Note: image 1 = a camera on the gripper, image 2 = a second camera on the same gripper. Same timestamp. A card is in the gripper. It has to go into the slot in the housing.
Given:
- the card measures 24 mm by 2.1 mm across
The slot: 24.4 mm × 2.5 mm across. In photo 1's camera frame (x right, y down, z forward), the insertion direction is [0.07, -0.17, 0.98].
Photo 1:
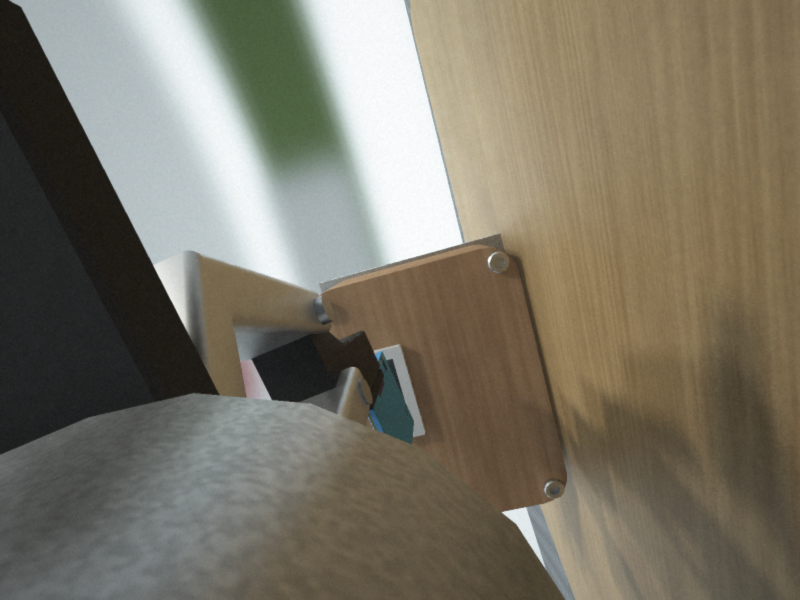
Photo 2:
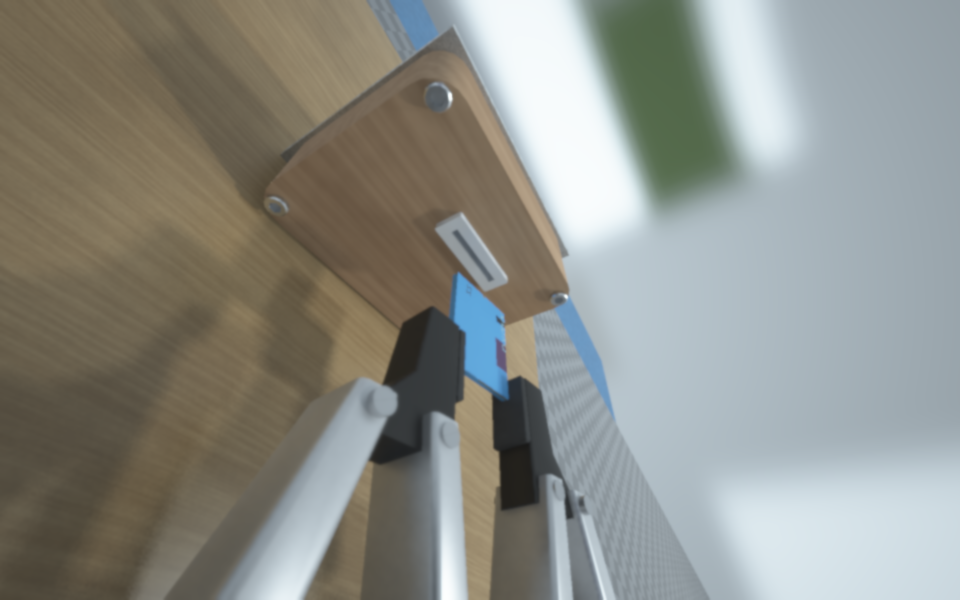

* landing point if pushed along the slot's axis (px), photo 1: (398, 374)
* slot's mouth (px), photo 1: (399, 394)
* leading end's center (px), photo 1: (395, 387)
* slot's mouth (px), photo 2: (473, 257)
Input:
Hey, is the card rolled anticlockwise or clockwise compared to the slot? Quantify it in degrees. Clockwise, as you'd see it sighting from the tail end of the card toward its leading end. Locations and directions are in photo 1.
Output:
8 degrees anticlockwise
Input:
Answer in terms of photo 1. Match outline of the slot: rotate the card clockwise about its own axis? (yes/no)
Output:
yes
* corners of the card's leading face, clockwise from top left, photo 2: (452, 274), (458, 271), (503, 313), (498, 316)
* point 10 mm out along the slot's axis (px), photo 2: (473, 277)
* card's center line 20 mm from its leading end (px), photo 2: (479, 345)
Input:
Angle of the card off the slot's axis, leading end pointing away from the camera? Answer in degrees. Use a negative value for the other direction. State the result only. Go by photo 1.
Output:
0
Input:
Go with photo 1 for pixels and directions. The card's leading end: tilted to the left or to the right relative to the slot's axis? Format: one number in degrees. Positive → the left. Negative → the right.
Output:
0
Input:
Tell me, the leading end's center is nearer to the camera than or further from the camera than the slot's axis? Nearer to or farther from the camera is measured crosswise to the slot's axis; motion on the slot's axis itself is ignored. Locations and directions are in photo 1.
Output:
nearer
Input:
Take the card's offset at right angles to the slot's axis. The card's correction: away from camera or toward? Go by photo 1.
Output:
Away from the camera.
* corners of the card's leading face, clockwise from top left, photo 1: (375, 353), (382, 350), (414, 421), (407, 423)
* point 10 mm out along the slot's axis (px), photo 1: (396, 406)
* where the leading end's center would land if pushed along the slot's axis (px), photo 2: (479, 272)
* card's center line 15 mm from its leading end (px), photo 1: (390, 408)
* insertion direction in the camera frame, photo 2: [0.00, -0.72, 0.70]
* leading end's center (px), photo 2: (479, 295)
